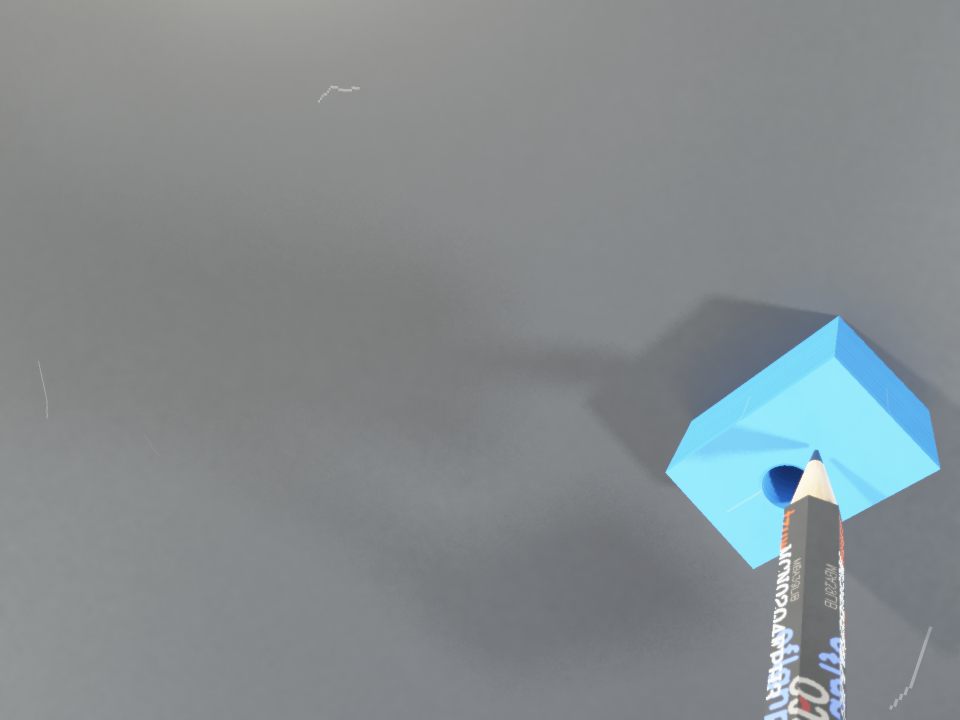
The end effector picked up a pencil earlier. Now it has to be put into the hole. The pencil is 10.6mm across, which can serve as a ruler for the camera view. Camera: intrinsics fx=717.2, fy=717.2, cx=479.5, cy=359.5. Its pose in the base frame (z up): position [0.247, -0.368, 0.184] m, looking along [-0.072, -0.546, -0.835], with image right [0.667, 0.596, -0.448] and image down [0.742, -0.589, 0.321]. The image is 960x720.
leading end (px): (816, 451)
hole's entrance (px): (788, 489)
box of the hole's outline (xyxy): [761, 466, 815, 511]
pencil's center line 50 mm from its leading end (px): (809, 630)
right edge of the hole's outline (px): (815, 495)
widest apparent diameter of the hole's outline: 55 px
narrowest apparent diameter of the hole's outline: 44 px
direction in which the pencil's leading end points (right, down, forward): [0.40, -0.44, 0.80]
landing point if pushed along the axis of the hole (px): (816, 447)
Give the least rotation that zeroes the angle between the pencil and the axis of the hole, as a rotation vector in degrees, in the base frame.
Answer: [-3, -7, 0]
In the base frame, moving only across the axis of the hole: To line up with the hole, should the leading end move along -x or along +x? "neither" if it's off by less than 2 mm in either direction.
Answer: +x
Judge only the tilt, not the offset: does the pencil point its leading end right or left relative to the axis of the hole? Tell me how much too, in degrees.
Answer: left, 2.8 degrees
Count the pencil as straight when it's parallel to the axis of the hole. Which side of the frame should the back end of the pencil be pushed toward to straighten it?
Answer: Left
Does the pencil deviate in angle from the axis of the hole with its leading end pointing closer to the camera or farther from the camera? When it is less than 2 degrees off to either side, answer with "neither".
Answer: closer
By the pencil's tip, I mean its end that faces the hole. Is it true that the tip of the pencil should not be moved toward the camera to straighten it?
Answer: Yes
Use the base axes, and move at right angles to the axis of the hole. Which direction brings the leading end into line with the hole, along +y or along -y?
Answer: -y
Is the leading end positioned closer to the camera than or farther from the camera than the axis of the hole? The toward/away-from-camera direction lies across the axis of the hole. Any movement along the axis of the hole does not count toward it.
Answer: closer
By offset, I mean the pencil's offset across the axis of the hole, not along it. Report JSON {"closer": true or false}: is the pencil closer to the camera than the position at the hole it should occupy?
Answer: {"closer": true}
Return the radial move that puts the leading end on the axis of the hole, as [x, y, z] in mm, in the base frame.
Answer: [4.5, -11.2, 0.0]
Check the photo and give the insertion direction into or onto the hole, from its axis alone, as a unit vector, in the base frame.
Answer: [0.00, 0.00, -1.00]
